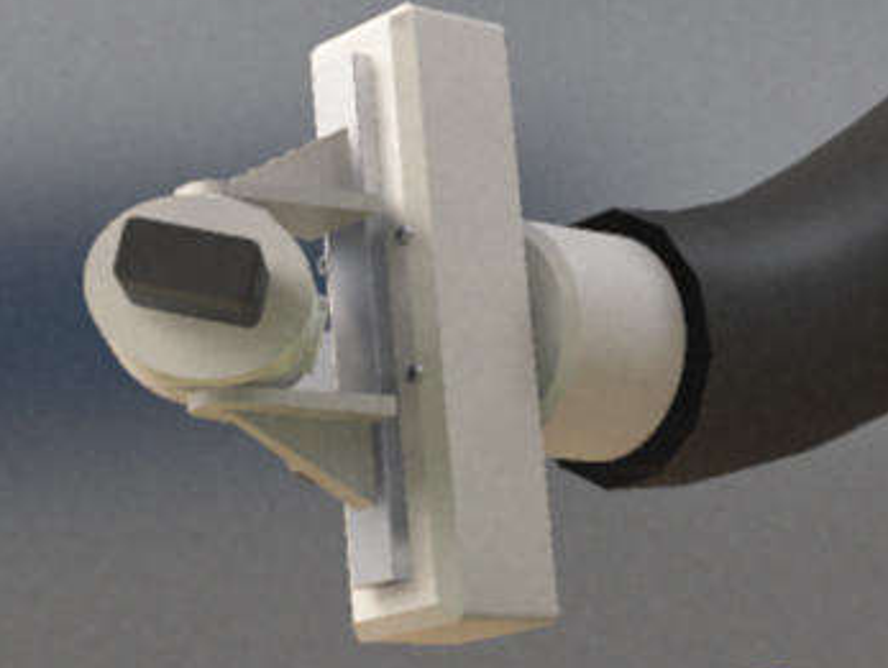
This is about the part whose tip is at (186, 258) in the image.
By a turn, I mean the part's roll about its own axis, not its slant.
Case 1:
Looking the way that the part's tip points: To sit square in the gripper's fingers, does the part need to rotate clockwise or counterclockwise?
Clockwise
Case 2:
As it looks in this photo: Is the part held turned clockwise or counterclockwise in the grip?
Clockwise
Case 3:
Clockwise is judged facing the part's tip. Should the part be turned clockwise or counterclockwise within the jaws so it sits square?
Counterclockwise
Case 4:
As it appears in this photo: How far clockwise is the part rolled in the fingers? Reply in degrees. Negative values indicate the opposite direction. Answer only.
17
